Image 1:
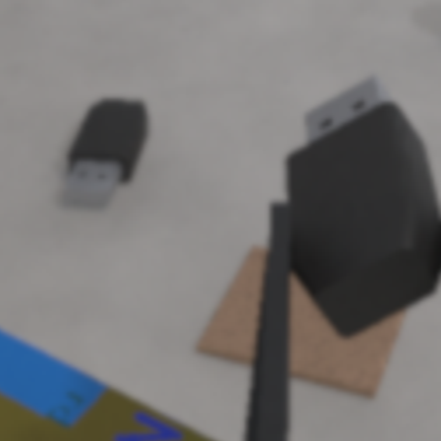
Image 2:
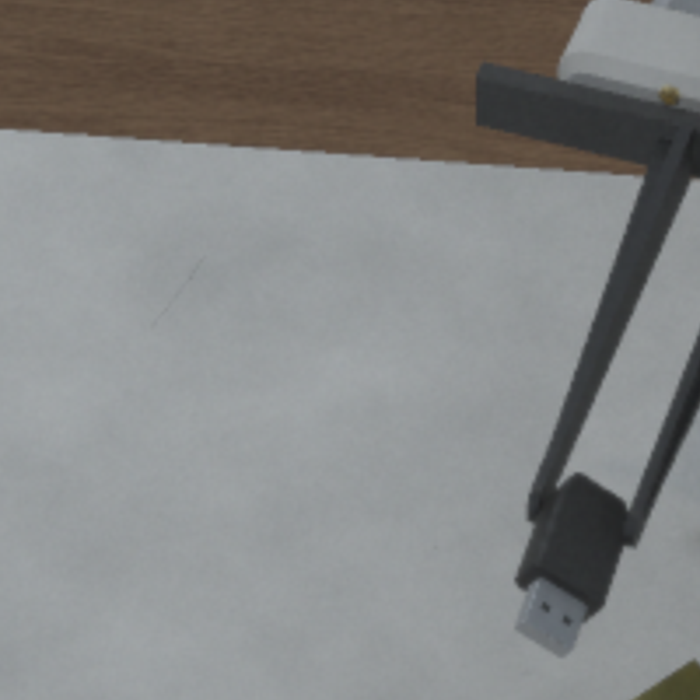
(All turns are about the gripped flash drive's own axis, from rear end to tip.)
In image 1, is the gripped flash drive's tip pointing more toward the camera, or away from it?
away
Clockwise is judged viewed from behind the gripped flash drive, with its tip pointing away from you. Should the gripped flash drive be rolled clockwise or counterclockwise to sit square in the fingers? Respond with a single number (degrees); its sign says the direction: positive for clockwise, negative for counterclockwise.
+31
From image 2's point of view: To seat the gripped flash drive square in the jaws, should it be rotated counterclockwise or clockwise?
counterclockwise
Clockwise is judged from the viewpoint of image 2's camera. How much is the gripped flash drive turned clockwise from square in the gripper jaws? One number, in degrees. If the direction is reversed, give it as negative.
+31
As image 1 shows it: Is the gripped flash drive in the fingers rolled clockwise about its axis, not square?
no
